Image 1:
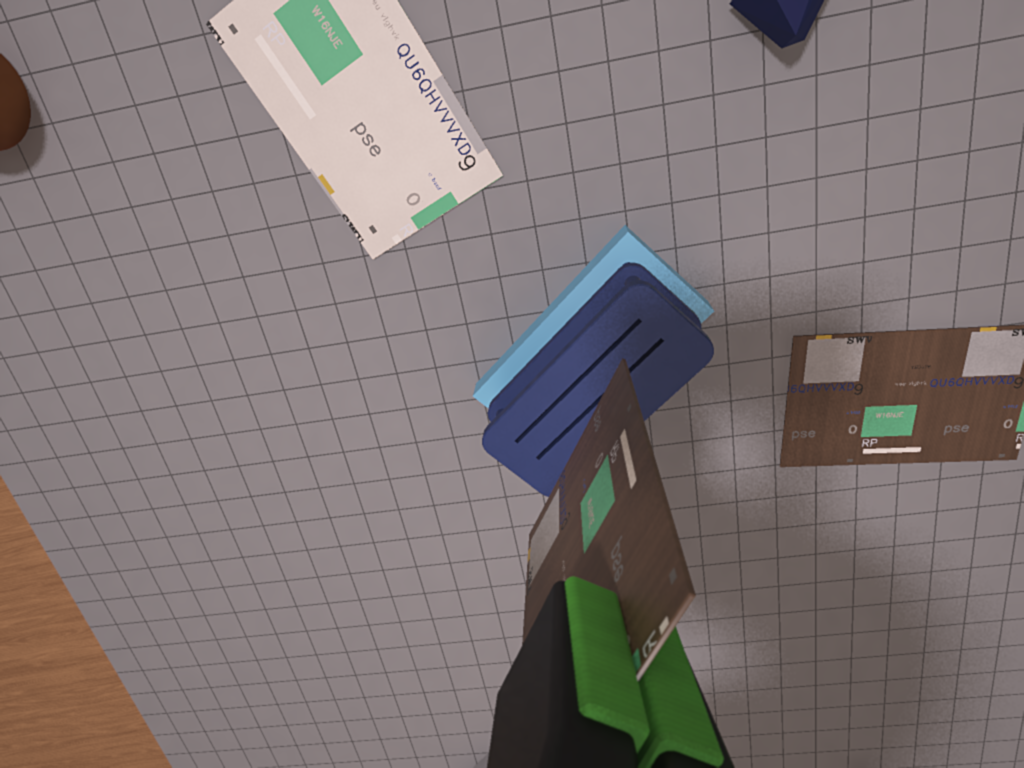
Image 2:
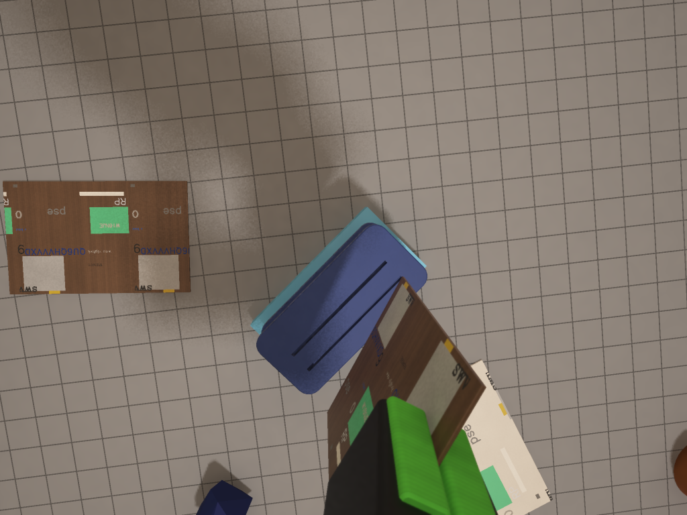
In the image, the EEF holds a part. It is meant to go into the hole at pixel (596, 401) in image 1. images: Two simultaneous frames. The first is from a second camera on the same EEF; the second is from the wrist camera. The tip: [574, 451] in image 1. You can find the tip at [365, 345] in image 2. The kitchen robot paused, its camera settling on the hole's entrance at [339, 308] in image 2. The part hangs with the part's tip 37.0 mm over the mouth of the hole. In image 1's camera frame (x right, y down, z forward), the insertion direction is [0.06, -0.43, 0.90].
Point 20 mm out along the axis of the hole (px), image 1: [600, 434]
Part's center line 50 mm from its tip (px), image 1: [582, 575]
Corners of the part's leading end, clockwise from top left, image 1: [619, 362], [623, 364], [534, 530], [531, 529]
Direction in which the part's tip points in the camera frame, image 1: [0.06, -0.36, 0.93]
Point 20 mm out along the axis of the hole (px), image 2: [341, 319]
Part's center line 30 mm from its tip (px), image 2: [374, 382]
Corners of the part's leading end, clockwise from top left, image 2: [400, 279], [402, 280], [331, 409], [329, 408]
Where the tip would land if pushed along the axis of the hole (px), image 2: [356, 321]
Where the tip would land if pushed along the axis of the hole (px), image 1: [572, 387]
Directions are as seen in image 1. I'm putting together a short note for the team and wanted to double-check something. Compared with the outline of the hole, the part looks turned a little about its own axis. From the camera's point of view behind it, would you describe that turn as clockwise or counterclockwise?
Counterclockwise
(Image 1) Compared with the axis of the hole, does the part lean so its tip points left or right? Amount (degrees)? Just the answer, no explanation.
Left, 0.7 degrees
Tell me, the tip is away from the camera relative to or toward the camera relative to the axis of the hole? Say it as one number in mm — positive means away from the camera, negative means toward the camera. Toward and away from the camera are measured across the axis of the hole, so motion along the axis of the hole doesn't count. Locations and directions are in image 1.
-5.4
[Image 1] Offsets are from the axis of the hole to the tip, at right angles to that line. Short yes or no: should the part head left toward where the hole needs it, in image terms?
No
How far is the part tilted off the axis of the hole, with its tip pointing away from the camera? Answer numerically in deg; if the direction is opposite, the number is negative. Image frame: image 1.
4.1
